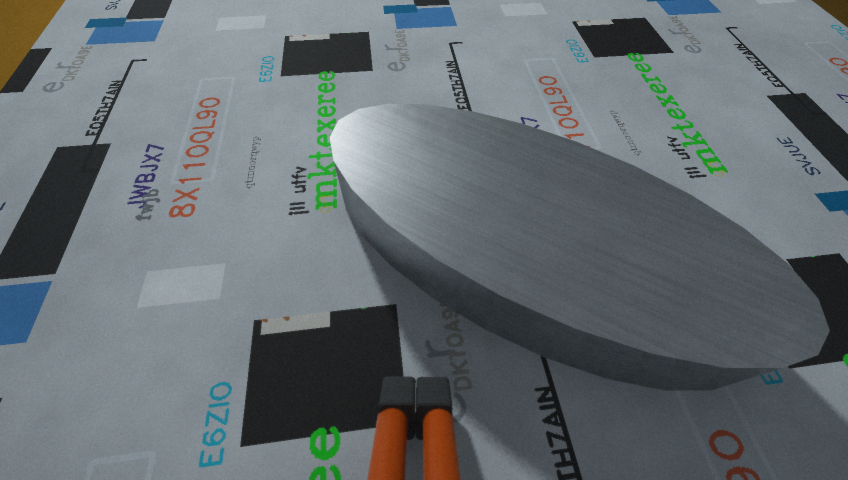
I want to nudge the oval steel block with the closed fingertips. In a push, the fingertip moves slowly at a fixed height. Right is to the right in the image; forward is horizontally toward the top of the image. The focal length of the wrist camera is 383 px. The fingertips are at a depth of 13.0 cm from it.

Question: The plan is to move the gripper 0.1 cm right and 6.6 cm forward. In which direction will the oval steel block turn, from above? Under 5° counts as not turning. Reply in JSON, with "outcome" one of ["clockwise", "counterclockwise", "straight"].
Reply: {"outcome": "clockwise"}

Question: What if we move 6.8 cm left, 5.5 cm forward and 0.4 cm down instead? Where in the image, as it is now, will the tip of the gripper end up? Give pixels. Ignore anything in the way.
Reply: (255, 256)

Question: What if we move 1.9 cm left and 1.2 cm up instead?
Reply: (354, 385)
